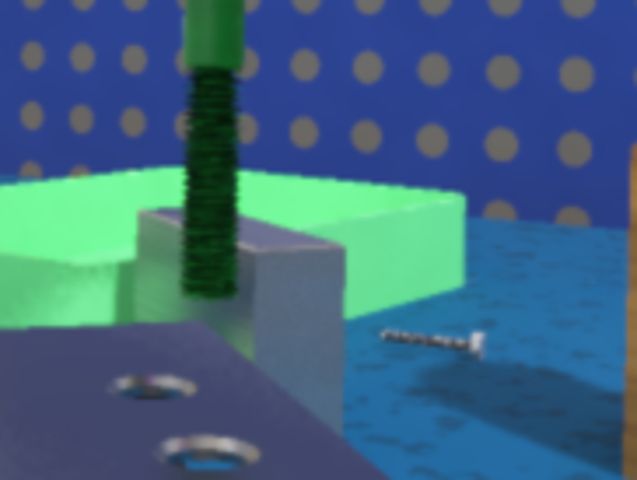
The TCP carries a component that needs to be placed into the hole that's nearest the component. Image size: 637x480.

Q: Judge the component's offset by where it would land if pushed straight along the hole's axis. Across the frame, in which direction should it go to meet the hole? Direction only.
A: left
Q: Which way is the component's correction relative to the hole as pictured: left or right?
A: Left
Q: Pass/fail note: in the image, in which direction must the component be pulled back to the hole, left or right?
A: Left
